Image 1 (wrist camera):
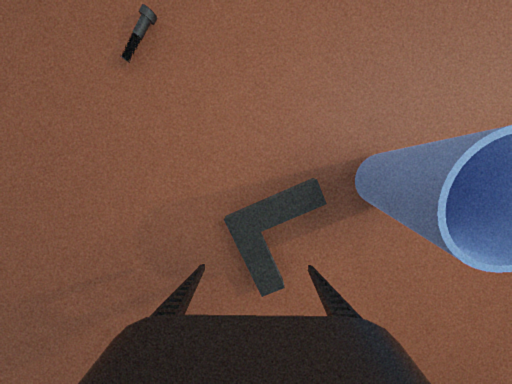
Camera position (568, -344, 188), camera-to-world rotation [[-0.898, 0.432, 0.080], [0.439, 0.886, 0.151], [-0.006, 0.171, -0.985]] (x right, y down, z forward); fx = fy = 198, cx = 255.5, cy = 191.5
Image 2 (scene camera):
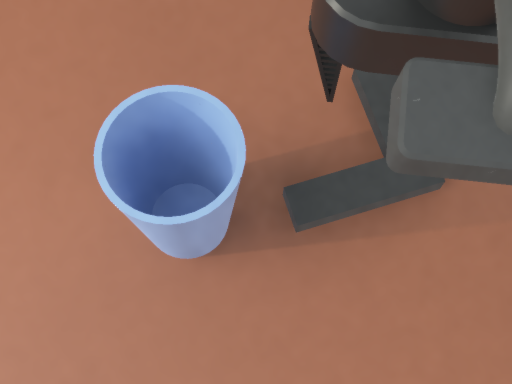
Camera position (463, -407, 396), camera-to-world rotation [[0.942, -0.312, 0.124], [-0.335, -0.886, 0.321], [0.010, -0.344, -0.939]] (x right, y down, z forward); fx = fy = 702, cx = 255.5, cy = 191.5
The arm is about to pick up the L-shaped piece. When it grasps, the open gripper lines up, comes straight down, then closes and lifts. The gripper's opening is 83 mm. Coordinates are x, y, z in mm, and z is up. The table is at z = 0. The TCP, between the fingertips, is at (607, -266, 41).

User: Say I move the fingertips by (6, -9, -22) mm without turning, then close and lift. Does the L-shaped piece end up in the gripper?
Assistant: No.

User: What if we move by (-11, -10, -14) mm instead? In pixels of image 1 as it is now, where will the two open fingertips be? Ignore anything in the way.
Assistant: (214, 243) and (310, 244)
